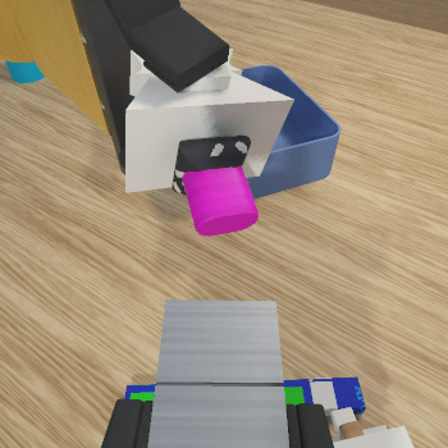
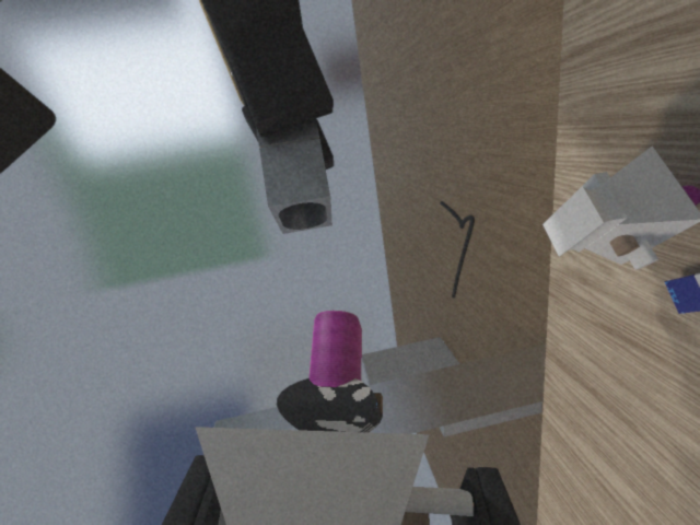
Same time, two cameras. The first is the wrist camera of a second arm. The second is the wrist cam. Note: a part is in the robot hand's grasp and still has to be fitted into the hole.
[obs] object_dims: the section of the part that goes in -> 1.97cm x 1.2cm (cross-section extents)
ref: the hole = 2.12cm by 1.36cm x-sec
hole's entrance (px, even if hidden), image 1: (220, 318)
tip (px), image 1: (228, 224)
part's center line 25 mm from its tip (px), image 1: (207, 157)
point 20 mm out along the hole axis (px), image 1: (221, 247)
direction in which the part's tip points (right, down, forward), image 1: [0.28, 0.80, -0.53]
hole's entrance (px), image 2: (304, 217)
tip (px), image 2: (339, 322)
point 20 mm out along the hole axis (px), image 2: (315, 284)
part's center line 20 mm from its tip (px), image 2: (335, 399)
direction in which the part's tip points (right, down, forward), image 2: [0.04, -0.88, 0.48]
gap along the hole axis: 31.5 mm
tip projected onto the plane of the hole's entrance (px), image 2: (320, 216)
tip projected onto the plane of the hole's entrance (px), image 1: (228, 328)
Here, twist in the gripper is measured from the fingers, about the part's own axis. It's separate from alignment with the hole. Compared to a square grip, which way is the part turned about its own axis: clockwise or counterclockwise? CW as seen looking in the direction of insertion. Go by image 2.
counterclockwise
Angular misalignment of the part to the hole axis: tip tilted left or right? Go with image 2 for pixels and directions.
right
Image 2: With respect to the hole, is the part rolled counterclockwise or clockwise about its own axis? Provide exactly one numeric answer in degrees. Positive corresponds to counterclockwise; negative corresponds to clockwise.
8
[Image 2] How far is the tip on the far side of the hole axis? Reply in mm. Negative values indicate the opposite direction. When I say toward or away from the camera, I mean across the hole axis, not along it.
1.8
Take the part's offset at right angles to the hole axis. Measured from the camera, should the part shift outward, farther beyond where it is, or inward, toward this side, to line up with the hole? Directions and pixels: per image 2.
Inward
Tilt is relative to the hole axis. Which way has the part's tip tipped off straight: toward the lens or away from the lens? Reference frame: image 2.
Away from the lens, by 17°.
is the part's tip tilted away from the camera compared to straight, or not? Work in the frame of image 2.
yes
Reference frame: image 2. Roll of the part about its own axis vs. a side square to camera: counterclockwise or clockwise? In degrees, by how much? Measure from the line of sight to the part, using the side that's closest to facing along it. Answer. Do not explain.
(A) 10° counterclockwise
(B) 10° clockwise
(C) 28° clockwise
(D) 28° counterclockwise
A
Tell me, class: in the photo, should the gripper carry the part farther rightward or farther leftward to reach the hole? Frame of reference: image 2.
It should carry it farther leftward.
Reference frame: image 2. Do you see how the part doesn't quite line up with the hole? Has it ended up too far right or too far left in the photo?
It's ended up too far right.
